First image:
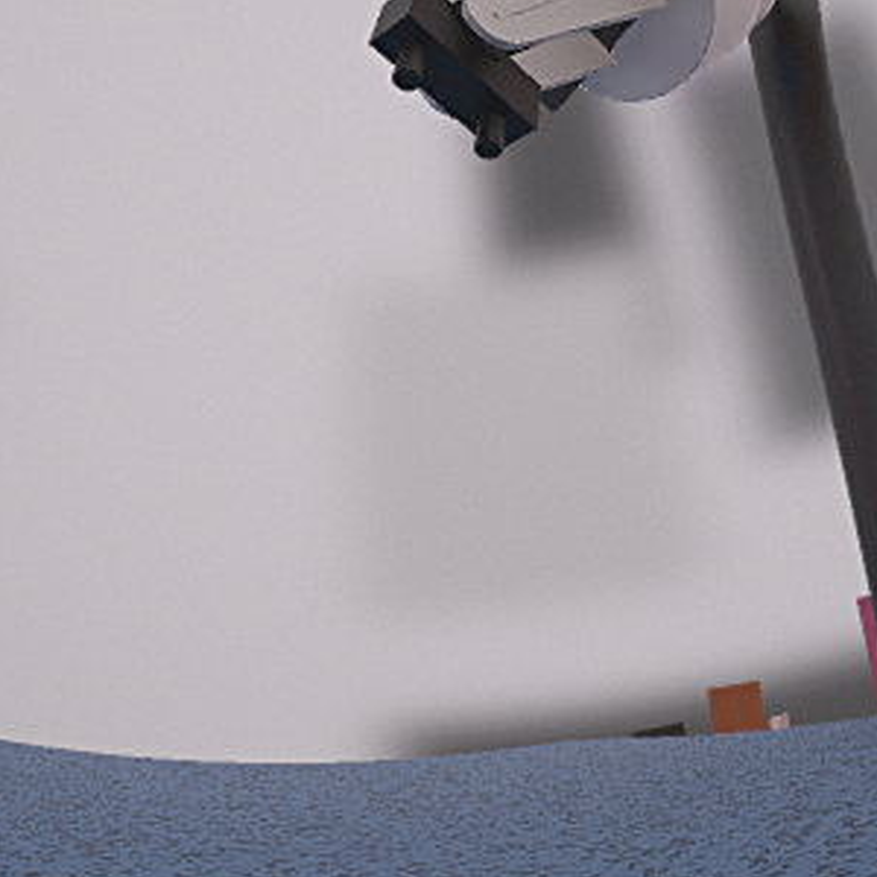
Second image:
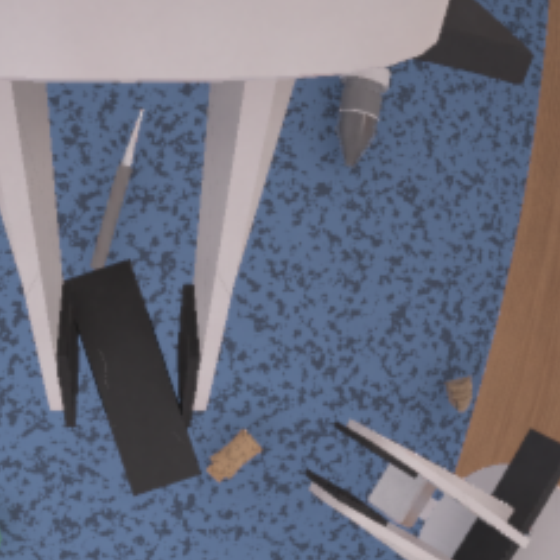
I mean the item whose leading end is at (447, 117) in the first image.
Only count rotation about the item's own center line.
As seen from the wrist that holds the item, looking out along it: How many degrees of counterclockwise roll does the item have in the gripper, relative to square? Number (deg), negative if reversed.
+18
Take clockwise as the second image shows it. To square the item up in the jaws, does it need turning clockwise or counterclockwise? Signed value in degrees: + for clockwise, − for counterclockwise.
+18
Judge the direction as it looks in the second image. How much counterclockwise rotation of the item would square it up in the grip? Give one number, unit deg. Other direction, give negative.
-18
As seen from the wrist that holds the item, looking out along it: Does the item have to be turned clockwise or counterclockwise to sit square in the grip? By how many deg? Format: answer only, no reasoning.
clockwise, 18 deg
